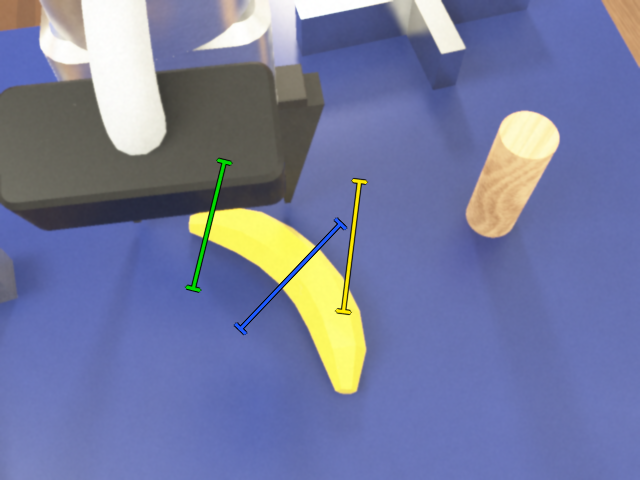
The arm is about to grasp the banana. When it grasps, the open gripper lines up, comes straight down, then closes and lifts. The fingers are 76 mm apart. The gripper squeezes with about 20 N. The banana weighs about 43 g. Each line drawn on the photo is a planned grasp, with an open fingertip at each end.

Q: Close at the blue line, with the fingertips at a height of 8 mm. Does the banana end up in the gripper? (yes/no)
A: yes
